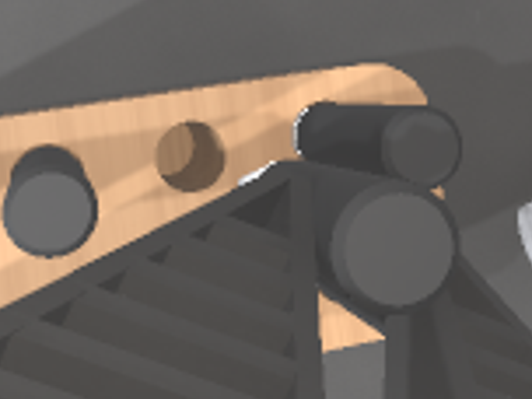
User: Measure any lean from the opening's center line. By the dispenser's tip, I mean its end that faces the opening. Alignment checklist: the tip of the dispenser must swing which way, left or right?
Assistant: left

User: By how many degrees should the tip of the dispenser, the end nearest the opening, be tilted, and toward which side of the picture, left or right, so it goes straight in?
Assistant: 2° to the left

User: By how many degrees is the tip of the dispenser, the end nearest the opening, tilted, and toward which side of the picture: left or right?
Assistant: 2° to the right

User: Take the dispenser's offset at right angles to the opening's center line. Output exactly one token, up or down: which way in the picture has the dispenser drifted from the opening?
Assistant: down

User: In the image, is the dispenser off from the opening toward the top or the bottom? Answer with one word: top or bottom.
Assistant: bottom

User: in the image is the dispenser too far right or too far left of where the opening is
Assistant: too far right
